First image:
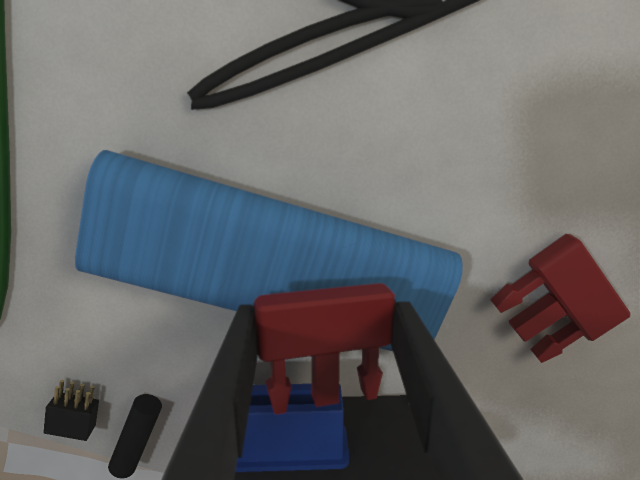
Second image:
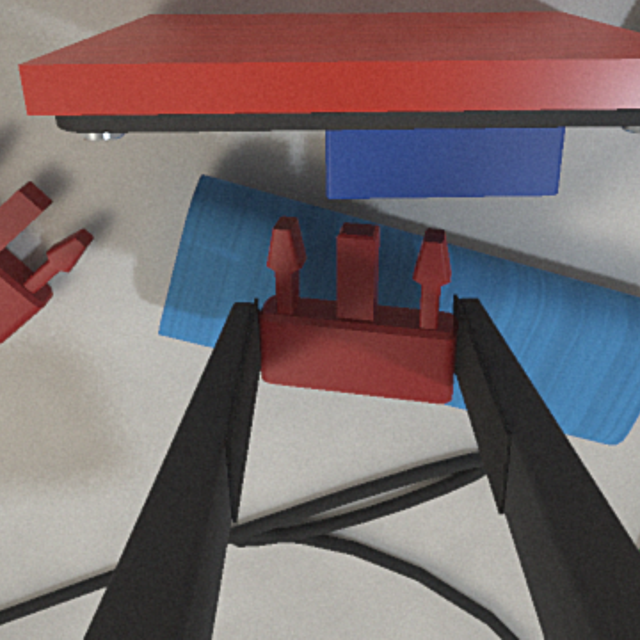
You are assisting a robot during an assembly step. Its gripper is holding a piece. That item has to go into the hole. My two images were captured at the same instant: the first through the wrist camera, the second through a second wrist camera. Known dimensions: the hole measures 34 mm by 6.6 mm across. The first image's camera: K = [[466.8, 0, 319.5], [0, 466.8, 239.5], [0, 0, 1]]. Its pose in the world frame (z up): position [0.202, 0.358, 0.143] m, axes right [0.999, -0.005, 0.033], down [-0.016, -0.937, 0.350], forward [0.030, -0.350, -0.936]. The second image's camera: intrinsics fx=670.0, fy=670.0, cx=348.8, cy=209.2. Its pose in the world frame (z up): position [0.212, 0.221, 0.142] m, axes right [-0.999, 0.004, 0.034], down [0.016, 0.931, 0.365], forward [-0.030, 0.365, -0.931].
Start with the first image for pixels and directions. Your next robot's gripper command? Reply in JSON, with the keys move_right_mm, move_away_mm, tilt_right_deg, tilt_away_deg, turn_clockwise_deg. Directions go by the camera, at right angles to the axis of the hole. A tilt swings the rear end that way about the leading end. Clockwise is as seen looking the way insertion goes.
{"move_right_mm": -14.7, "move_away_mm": 8.3, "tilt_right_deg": -1, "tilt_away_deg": -2, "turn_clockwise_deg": 12}
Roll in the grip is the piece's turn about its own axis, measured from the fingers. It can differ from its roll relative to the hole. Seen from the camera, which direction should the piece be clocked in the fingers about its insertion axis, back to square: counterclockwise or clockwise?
clockwise
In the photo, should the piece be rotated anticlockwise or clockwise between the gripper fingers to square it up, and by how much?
It should be rotated 12° clockwise between the fingers.
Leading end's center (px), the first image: [324, 400]
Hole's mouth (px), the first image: [275, 397]
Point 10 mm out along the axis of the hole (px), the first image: [273, 370]
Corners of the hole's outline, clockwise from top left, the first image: [221, 392], [330, 389], [331, 403], [217, 406]
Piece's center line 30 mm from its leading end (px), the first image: [325, 305]
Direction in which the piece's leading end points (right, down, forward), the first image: [0.00, 0.95, 0.31]
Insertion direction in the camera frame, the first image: [0.00, 0.94, 0.35]
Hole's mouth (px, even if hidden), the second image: [437, 185]
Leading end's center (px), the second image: [358, 229]
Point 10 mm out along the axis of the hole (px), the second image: [435, 235]
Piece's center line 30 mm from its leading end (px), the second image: [357, 369]
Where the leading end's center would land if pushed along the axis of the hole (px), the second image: [358, 201]
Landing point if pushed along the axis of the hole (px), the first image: [324, 414]
